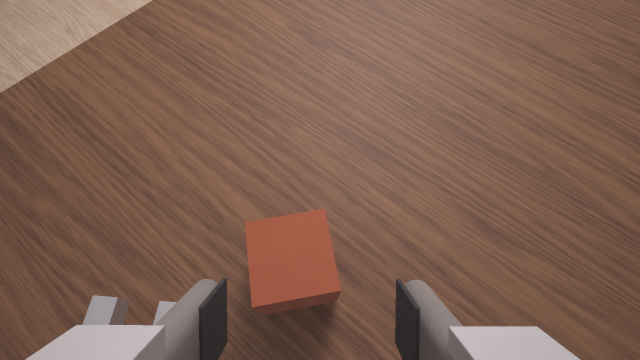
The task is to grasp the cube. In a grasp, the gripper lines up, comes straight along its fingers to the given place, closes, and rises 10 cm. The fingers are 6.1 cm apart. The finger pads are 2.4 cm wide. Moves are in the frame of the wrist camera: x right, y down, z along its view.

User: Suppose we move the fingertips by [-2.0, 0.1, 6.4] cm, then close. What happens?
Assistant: A finger hits the cube on the way in.

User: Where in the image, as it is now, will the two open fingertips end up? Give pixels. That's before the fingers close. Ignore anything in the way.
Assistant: [223, 265] and [332, 265]

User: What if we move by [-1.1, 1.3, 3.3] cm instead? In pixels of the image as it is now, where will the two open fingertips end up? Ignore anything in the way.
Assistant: [224, 309] and [355, 310]

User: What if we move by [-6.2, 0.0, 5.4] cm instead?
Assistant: [138, 269] and [254, 270]

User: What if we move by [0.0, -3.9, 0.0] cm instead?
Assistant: [227, 202] and [395, 202]
